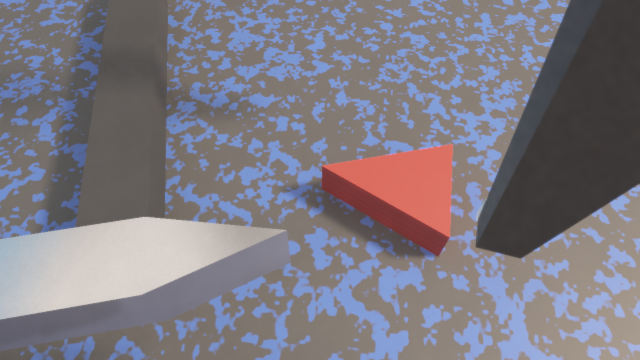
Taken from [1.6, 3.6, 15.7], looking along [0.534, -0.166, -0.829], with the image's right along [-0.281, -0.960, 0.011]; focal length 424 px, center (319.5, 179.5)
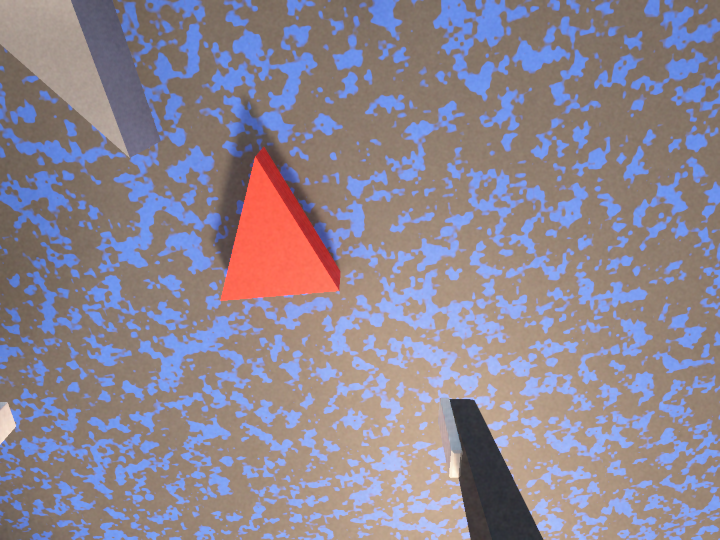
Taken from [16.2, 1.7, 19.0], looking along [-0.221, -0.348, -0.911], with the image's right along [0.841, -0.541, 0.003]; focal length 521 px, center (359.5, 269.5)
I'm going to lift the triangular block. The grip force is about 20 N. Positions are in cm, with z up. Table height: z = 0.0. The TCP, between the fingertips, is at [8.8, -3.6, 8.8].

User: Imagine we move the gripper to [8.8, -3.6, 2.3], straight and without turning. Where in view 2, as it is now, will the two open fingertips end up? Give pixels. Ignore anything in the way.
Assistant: [121, 294] and [413, 291]

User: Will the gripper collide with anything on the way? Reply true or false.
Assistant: false

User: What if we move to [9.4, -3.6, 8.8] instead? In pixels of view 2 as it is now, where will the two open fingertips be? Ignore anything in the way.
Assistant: [30, 402] and [460, 398]

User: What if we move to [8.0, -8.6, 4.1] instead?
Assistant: [178, 430] and [467, 427]

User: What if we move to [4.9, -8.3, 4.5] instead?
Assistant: [106, 467] and [390, 464]

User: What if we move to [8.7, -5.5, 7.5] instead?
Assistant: [89, 431] and [460, 427]
